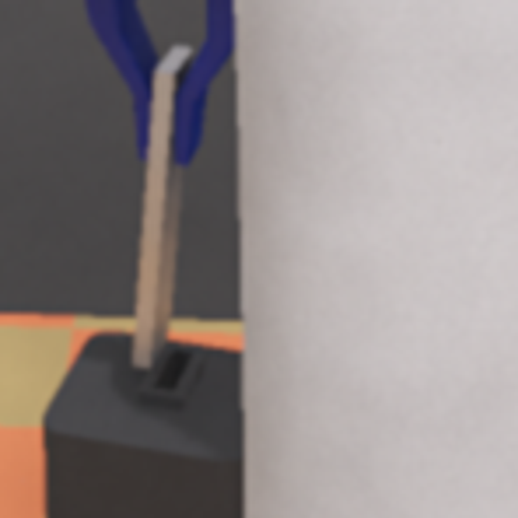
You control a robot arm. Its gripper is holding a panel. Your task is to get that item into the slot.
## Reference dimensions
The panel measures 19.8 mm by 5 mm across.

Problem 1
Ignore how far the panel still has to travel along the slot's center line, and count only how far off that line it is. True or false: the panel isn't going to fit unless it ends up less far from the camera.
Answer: True

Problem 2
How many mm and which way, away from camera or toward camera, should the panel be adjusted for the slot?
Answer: 5.5 mm toward the camera.

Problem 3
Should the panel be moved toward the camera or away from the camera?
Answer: toward the camera

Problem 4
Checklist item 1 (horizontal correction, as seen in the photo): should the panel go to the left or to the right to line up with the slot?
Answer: Right

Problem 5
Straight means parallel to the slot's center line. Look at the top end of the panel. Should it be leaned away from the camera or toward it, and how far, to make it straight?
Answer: Toward the camera, 4 degrees

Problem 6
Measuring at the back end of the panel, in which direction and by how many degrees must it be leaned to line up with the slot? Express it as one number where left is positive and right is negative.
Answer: +4°
